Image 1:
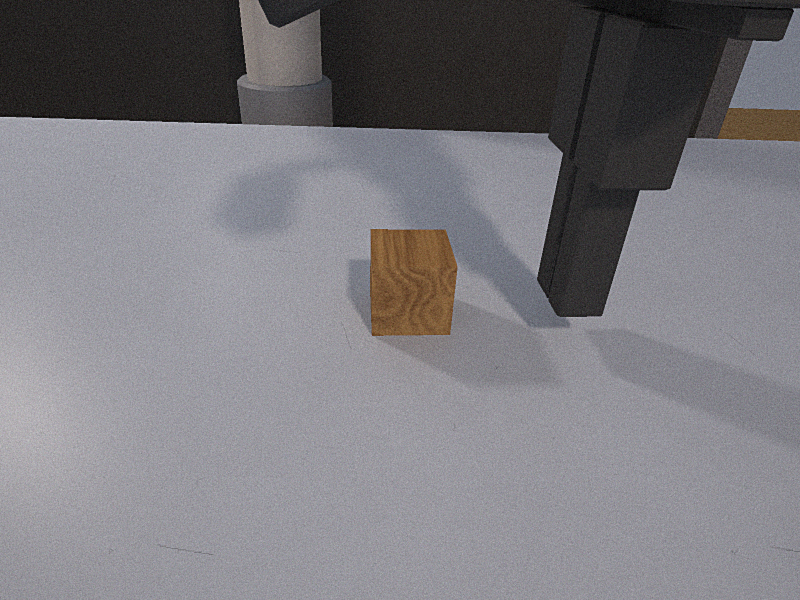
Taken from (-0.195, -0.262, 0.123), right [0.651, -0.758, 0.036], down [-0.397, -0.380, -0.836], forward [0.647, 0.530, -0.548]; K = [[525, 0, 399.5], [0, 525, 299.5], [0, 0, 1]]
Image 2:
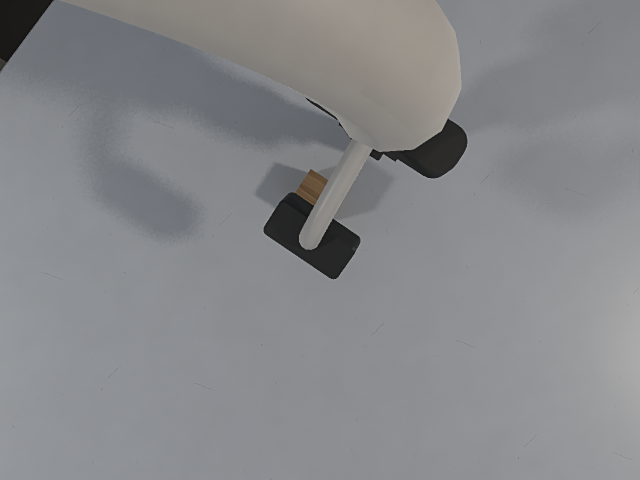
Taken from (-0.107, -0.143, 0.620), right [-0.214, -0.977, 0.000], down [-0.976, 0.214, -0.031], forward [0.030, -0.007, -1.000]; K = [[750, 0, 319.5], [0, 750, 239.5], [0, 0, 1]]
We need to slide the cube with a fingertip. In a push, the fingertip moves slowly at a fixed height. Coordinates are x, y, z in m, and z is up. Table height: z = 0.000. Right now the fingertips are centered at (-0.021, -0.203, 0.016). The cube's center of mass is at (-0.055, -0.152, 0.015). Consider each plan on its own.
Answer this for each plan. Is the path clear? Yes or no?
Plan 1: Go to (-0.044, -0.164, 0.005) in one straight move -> No
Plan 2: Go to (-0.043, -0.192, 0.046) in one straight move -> Yes
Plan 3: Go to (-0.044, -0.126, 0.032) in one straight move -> No
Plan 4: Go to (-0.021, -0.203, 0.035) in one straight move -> Yes
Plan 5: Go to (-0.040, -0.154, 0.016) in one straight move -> No
